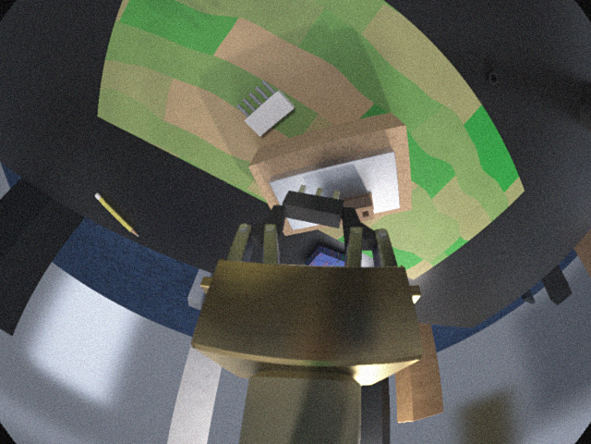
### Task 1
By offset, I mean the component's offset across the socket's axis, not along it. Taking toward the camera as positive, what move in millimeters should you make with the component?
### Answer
-32 mm
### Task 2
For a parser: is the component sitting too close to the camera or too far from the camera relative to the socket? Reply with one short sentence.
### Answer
It is too close to the camera.
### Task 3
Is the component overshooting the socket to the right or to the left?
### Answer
left
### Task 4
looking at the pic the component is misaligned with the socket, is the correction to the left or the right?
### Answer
to the right
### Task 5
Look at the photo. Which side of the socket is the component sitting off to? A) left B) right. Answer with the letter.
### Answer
A
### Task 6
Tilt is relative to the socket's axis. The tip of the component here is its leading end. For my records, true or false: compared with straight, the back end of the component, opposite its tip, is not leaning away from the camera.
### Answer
False
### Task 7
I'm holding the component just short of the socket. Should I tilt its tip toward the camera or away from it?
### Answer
Away from the camera.
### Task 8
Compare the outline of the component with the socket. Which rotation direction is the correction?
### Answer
Counterclockwise
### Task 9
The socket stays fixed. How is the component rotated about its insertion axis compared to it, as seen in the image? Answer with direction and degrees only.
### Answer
clockwise 18 degrees
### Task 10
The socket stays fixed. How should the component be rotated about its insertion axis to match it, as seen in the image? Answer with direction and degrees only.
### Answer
counterclockwise 18 degrees
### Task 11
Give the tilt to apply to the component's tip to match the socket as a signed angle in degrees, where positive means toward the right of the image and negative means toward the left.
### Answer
-14°
